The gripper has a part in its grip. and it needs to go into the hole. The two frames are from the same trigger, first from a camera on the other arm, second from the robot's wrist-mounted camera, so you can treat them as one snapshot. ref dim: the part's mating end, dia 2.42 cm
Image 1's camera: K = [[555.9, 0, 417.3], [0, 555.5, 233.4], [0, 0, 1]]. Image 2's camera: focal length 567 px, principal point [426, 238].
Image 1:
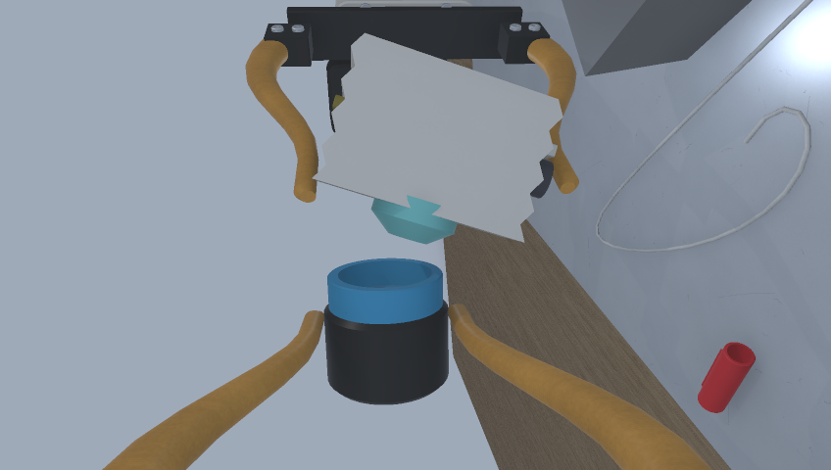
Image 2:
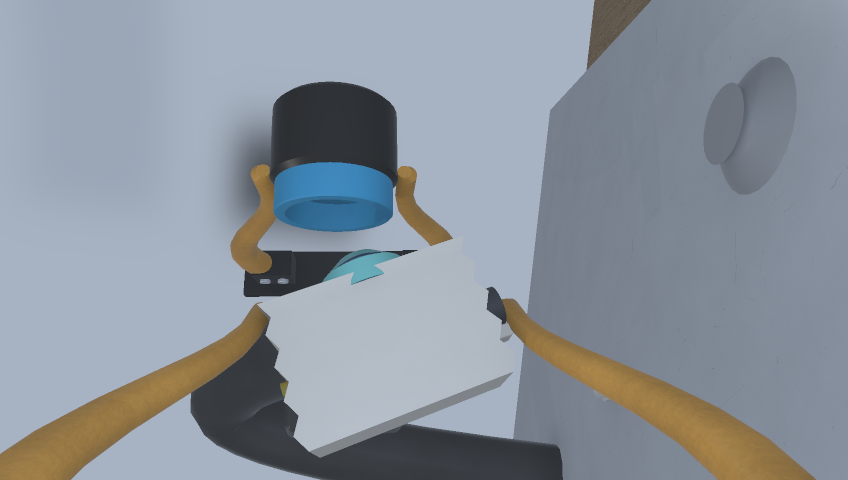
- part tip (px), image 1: [407, 238]
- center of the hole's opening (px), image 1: [385, 272]
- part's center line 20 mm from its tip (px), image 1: [427, 170]
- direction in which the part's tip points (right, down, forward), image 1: [-0.29, 0.96, 0.03]
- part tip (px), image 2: [357, 258]
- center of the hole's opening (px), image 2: [334, 215]
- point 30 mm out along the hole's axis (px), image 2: [332, 320]
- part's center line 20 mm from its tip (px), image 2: [379, 321]
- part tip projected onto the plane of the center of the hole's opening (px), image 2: [357, 221]
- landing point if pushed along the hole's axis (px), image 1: [408, 277]
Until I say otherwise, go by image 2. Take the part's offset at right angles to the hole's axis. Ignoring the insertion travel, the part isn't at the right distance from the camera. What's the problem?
It's too far from the camera.
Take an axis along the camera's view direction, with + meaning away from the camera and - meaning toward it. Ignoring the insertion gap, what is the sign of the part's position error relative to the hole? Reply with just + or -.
+
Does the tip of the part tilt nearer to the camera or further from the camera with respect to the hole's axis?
further
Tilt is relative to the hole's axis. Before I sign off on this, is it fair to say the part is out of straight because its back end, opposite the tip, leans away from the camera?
No
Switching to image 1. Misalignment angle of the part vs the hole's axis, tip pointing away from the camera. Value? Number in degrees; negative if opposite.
-10
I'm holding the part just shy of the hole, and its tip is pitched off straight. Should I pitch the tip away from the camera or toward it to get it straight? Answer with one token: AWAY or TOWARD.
AWAY
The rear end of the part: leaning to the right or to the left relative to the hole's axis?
right
